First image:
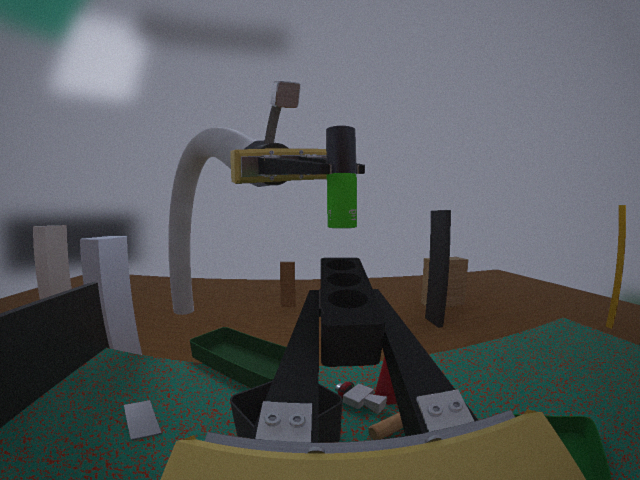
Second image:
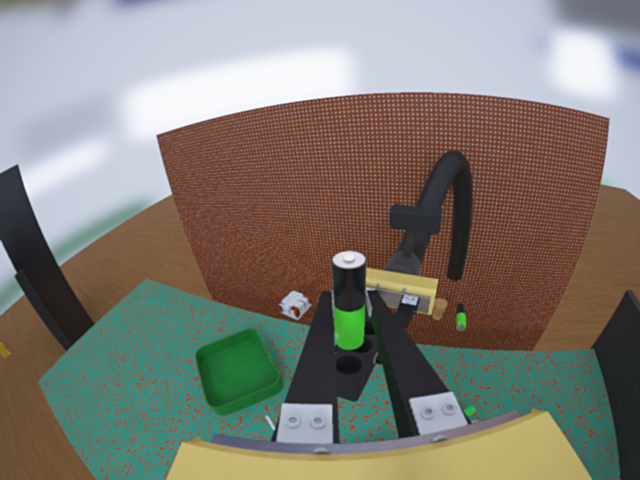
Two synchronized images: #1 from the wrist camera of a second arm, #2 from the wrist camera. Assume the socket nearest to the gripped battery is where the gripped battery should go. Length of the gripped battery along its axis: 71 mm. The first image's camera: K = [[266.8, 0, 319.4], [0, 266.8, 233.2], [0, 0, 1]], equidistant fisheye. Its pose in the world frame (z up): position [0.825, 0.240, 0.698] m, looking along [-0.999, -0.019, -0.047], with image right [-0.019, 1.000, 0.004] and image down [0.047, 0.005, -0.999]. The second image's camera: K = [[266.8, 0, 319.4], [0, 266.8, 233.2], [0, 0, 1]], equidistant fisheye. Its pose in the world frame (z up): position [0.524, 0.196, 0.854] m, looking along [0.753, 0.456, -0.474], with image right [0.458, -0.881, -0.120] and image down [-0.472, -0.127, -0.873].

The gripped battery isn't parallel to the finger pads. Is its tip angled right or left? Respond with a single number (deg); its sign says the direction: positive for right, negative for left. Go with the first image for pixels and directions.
-3
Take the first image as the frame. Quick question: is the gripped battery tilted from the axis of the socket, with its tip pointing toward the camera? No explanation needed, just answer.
yes
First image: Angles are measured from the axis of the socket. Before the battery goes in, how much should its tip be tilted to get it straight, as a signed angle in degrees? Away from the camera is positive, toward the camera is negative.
+6°
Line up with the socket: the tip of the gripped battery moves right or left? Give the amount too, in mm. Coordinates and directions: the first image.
0 mm
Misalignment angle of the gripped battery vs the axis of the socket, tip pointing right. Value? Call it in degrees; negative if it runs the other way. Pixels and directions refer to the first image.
1
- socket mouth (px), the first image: (340, 264)
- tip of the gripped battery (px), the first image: (342, 227)
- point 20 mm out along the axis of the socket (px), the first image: (341, 238)
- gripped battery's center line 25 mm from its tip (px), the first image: (341, 191)
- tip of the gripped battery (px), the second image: (349, 339)
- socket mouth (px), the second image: (348, 364)
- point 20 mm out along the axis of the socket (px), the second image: (349, 346)
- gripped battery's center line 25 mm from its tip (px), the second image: (349, 315)
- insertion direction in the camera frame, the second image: [0.03, 0.95, 0.32]
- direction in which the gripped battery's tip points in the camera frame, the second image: [0.07, 0.91, 0.42]
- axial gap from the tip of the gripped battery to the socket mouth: 28 mm
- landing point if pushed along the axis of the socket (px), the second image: (348, 364)
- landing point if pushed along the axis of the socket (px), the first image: (341, 264)
